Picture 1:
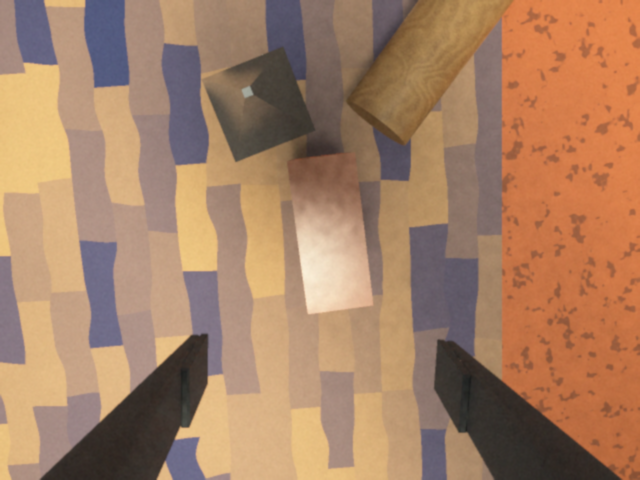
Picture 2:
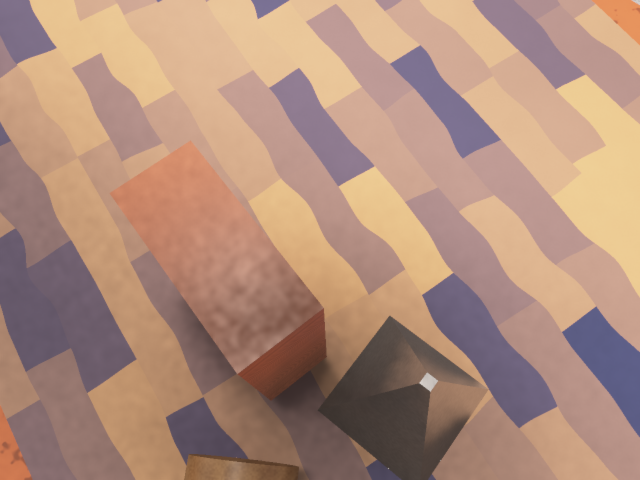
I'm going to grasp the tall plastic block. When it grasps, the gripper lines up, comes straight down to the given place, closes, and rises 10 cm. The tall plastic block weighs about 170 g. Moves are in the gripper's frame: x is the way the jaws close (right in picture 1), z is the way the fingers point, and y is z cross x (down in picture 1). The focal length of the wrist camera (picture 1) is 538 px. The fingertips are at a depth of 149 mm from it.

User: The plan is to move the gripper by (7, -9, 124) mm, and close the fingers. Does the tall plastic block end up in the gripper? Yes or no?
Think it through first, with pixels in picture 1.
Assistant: Open fingertips: (265, 250) and (389, 253)
Their height above the table: 63 mm
Way in: clear.
The fingers overlap it by 28 mm from their tips.
Width at the pads: 32 mm
Once gripped, the pads press on it about 5° from head-on.
Weight: about 170 g
Center of mass: (326, 222), 13 mm horizontally from the middle of where it's gripped
The pads can hold that.
Answer: Yes
